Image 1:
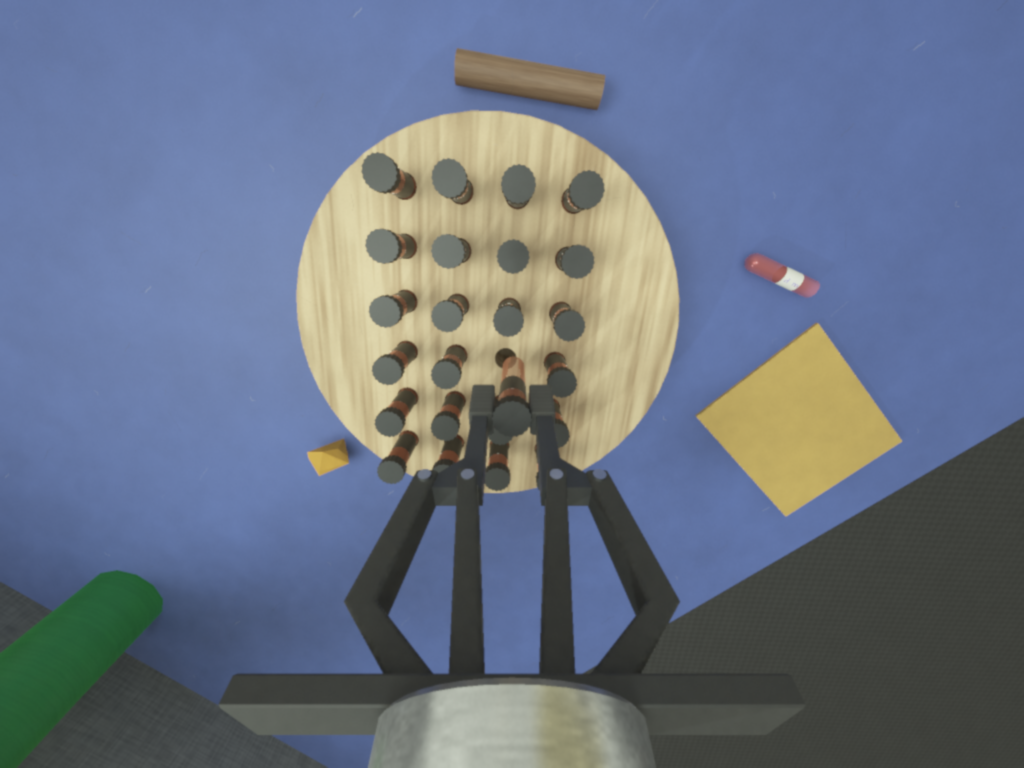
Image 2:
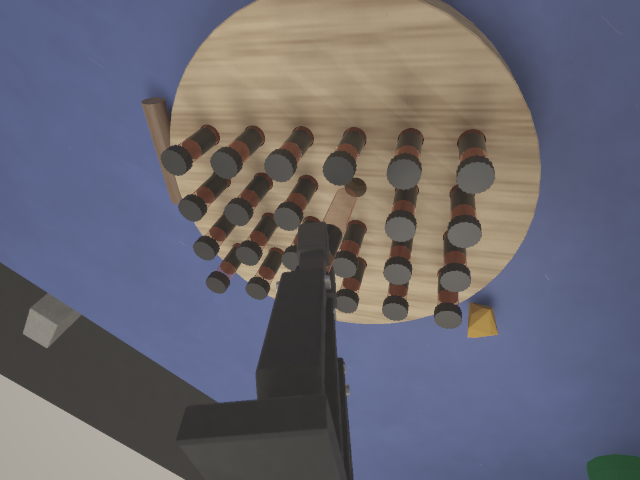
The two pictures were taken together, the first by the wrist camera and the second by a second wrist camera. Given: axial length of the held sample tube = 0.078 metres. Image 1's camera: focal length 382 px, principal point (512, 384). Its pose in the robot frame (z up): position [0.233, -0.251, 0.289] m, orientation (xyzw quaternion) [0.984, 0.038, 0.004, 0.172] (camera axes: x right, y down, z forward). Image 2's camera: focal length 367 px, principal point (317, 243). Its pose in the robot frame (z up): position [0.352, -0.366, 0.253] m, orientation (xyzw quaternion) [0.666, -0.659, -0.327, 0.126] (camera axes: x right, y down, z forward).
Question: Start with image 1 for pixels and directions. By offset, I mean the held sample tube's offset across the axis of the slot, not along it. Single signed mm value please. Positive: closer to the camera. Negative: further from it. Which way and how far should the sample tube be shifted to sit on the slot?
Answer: -1.2
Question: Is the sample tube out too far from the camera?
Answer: No
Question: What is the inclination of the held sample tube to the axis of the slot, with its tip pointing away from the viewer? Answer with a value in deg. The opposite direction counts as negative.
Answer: 1
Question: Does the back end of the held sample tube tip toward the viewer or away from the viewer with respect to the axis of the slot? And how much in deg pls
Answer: toward, 1°
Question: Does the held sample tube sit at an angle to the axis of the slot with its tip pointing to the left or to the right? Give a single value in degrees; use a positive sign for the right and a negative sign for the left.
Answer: 1
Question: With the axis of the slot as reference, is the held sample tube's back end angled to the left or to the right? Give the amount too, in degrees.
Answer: left, 1°
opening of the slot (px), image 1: (505, 358)
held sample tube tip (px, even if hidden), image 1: (513, 366)
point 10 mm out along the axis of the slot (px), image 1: (505, 362)
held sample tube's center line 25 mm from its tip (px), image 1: (513, 379)
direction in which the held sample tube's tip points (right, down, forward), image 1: [0.01, -0.33, 0.94]
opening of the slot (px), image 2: (355, 187)
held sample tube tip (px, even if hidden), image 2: (346, 196)
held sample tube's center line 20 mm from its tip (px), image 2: (338, 215)
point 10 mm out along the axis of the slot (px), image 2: (352, 195)
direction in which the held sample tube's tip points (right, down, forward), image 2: [0.28, -0.61, 0.75]
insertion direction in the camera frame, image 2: [0.27, -0.60, 0.75]
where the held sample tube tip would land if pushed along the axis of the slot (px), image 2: (353, 180)
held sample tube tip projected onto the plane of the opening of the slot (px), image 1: (513, 357)
